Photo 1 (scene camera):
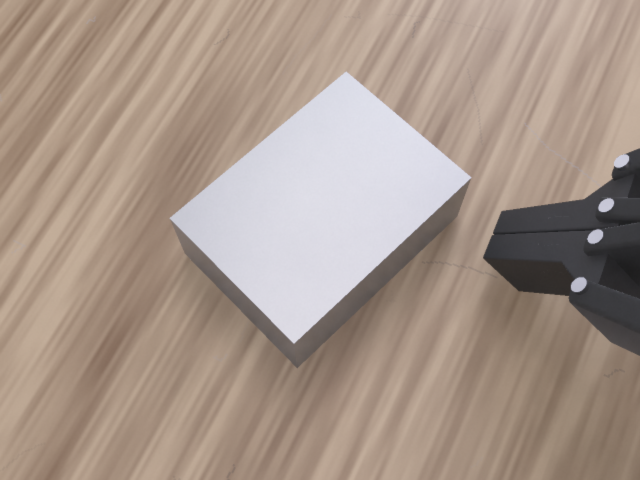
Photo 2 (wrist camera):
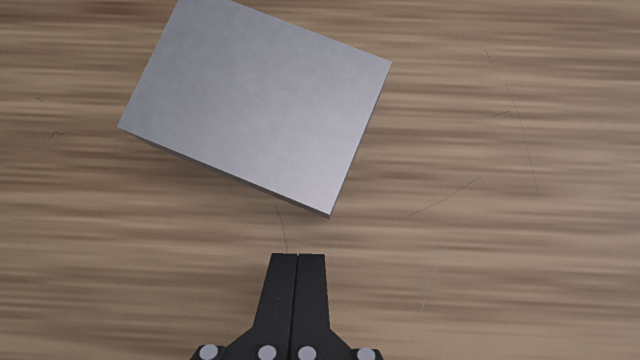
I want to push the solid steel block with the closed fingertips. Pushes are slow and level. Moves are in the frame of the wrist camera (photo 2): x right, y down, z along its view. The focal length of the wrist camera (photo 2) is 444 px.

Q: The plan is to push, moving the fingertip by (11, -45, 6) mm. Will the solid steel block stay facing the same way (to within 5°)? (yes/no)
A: no

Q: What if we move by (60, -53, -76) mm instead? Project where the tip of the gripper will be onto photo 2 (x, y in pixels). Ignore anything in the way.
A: (620, 69)
